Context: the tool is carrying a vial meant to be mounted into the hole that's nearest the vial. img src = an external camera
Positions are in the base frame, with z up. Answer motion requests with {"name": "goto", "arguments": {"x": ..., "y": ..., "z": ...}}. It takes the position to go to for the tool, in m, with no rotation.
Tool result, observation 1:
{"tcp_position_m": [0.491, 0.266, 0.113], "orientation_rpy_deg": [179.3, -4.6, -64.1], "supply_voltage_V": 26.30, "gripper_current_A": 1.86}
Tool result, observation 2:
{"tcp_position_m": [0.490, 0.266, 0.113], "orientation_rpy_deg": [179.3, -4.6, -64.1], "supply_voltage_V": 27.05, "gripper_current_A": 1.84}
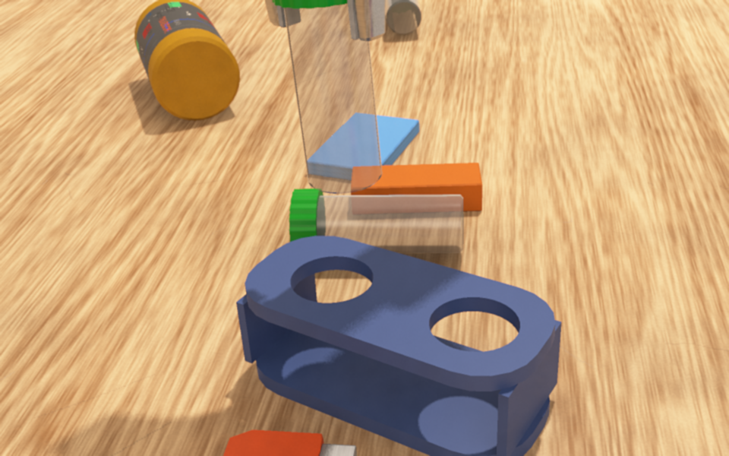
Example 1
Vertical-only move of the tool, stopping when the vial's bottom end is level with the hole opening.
{"name": "goto", "arguments": {"x": 0.490, "y": 0.266, "z": 0.081}}

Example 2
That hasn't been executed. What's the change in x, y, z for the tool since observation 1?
[-0.001, 0.000, 0.000]

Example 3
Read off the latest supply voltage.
27.05 V

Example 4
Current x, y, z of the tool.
[0.490, 0.266, 0.113]
